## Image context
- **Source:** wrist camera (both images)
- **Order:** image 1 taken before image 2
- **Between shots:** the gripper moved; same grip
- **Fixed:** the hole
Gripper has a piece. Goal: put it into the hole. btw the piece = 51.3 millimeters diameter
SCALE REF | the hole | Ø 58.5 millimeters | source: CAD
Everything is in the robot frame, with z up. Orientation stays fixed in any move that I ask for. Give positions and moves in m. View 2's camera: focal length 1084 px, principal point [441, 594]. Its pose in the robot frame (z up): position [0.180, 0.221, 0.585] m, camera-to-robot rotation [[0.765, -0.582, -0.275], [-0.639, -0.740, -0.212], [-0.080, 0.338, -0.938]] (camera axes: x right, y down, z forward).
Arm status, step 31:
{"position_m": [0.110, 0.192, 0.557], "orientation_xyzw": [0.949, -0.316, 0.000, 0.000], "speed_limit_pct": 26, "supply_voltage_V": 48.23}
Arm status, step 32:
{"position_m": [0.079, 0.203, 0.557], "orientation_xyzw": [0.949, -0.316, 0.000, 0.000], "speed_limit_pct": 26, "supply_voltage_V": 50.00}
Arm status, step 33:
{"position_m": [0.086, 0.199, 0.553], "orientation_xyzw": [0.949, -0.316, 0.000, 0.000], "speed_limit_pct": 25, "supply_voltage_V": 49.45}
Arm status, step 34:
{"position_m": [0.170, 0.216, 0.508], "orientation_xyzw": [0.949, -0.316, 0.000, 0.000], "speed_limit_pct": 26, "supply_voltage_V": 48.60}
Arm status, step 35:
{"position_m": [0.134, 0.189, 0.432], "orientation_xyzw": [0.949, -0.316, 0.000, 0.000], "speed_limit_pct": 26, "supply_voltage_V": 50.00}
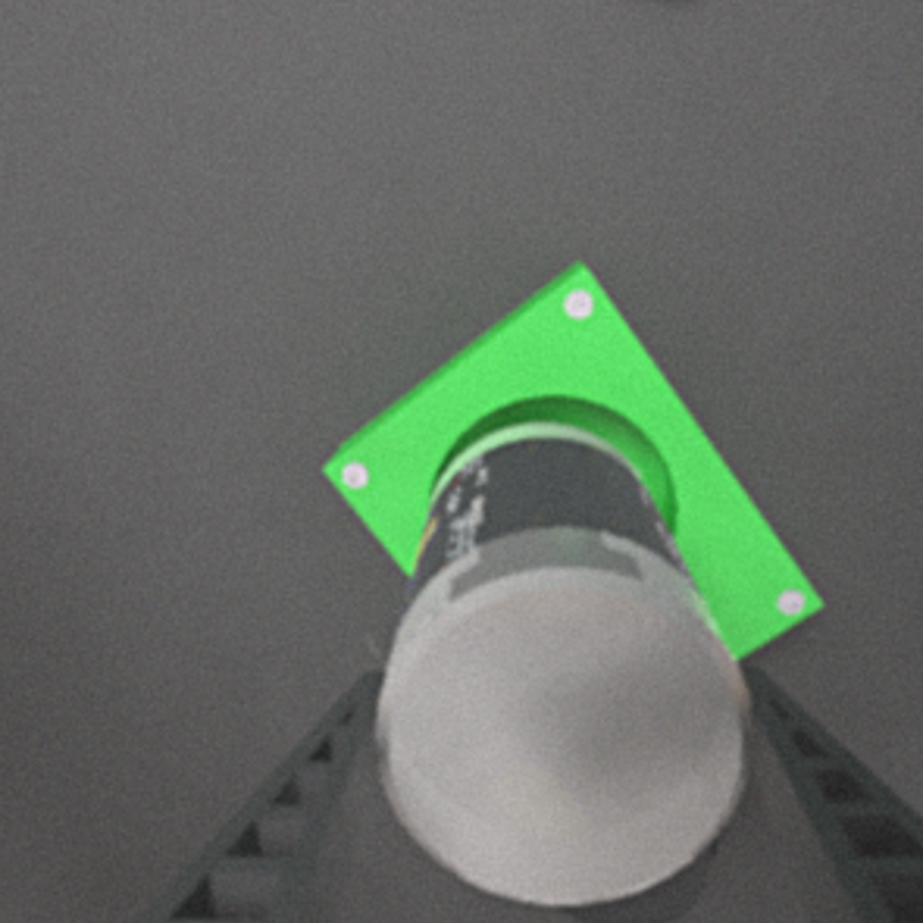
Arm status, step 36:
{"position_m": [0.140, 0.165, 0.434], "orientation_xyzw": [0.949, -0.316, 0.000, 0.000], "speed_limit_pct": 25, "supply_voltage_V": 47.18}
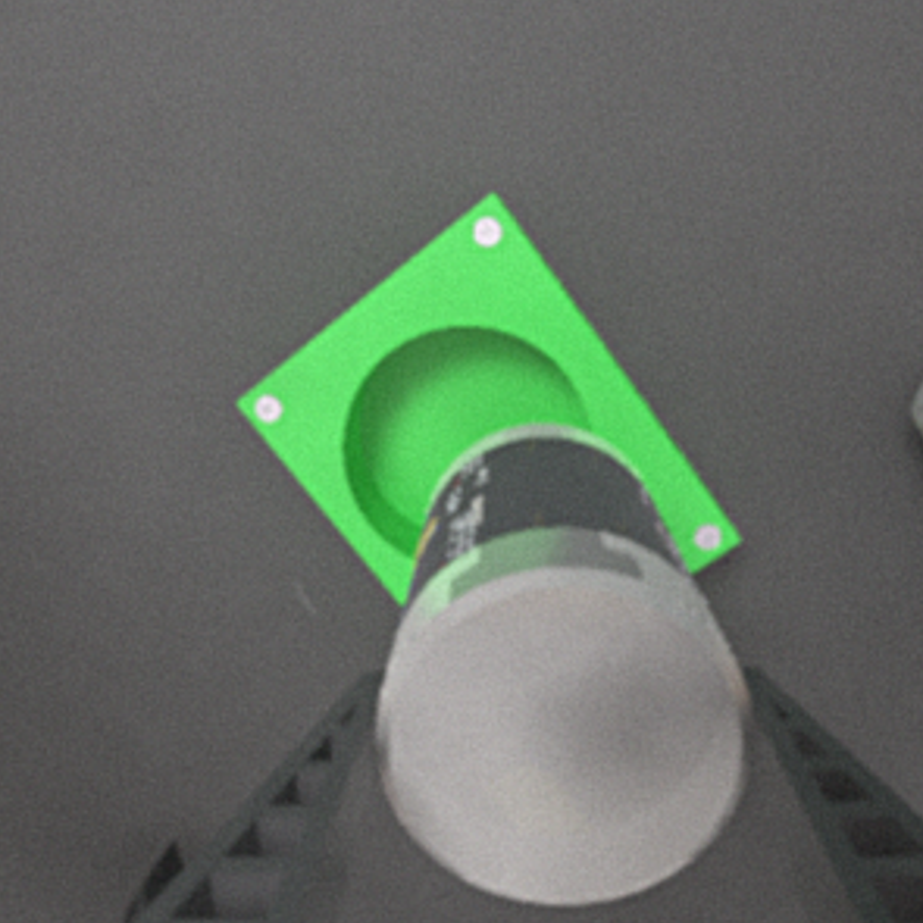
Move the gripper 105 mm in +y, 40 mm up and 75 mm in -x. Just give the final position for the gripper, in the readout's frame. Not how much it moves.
[0.065, 0.270, 0.474]
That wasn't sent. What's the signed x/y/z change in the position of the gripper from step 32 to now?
[0.061, -0.038, -0.123]
